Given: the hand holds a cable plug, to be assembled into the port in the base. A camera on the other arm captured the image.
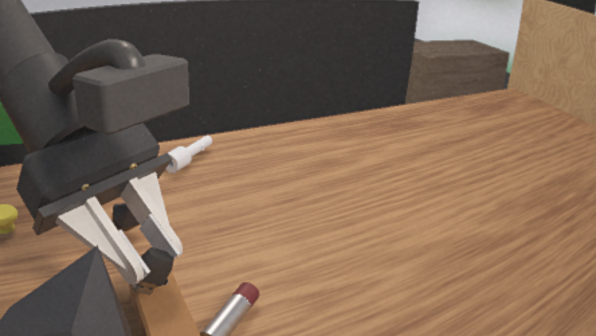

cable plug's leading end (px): (141, 290)
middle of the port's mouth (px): (157, 282)
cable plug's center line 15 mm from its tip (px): (152, 270)
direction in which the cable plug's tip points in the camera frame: [-0.45, 0.87, 0.21]
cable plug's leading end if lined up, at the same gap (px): (156, 278)
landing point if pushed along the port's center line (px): (142, 293)

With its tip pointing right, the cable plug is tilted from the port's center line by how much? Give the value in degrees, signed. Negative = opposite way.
-27.6

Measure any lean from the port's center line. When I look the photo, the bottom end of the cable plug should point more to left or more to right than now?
right

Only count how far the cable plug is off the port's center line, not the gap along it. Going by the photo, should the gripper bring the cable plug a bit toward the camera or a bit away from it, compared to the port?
A bit away from the camera, 10 mm.

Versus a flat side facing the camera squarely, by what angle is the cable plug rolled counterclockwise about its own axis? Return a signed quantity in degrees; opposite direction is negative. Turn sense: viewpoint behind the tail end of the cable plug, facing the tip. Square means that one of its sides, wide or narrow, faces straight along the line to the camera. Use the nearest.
+28.6

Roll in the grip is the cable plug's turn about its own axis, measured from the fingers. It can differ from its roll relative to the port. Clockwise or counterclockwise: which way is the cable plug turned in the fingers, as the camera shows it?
clockwise

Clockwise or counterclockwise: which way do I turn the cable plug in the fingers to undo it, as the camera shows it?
counterclockwise

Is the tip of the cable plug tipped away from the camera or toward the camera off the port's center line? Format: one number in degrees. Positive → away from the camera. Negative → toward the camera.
-6.9
